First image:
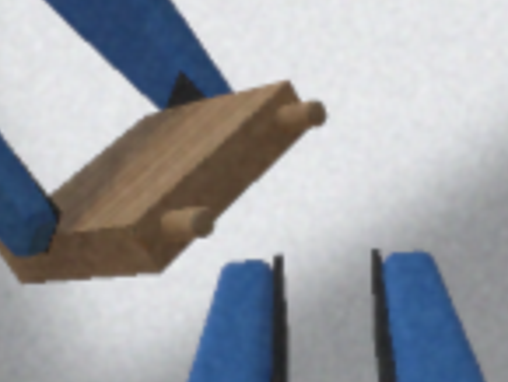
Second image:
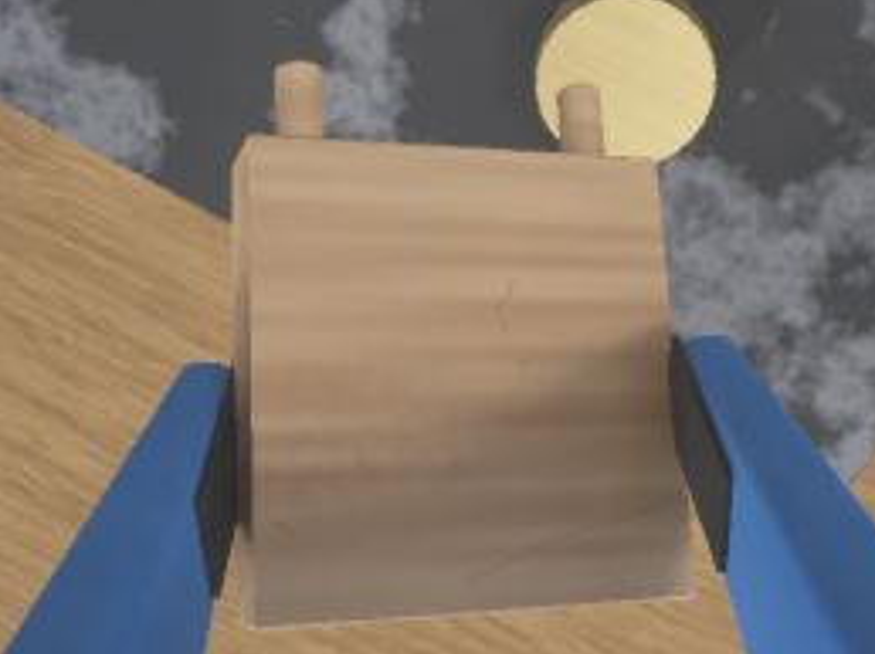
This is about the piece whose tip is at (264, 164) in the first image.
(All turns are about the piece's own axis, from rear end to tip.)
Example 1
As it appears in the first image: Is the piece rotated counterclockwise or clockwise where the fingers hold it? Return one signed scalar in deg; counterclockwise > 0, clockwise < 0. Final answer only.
20
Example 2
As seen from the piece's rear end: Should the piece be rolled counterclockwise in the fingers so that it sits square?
yes
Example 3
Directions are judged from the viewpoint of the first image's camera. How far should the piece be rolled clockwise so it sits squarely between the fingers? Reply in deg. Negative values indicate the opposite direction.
20
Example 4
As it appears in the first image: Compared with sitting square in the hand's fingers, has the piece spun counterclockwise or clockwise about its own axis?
counterclockwise
